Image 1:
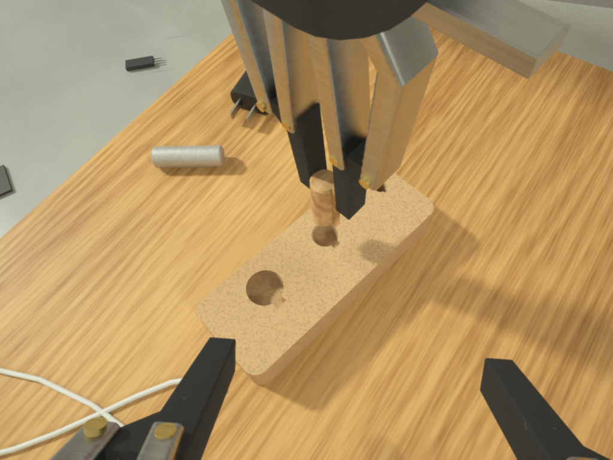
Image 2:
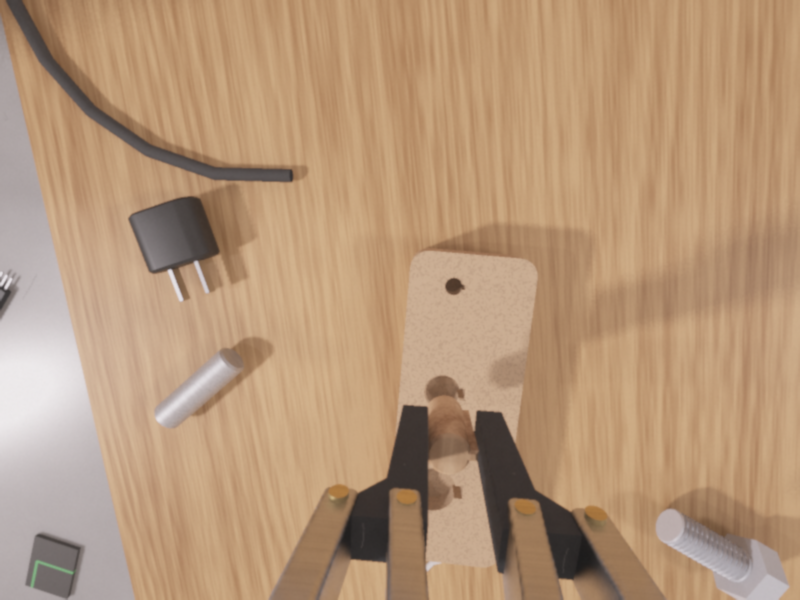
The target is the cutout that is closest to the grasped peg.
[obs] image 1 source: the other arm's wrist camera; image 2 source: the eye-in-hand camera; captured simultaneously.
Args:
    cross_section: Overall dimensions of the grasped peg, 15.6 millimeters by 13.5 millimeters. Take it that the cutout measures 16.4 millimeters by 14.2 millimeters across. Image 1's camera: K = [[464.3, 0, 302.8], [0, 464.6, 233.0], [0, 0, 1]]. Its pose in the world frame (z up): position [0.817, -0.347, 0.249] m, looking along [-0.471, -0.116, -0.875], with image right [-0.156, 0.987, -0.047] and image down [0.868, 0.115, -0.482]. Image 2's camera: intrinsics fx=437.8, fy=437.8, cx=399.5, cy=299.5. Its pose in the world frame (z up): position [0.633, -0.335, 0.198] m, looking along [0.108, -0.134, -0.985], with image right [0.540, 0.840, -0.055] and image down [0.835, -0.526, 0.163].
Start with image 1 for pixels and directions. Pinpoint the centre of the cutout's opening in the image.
[325, 234]
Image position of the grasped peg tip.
[324, 216]
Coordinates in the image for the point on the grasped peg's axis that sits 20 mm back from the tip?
[324, 194]
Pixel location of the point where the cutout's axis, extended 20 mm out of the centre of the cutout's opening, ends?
[325, 215]
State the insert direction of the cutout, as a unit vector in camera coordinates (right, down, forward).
[0.05, 0.48, 0.87]
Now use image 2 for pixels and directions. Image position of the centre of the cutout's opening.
[442, 392]
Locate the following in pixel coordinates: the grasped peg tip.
[444, 411]
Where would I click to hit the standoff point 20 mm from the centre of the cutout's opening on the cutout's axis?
[445, 412]
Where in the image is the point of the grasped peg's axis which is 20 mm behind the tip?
[446, 437]
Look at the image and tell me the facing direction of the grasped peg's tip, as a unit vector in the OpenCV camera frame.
[0.05, -0.16, 0.99]
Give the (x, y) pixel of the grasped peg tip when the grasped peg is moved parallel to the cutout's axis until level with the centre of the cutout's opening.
[442, 392]
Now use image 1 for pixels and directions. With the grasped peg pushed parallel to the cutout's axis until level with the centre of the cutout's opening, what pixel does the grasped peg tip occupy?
[324, 234]
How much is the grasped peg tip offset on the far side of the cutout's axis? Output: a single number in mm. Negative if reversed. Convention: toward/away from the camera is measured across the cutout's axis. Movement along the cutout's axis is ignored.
+0.1
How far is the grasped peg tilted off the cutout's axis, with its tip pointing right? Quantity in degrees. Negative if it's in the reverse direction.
0
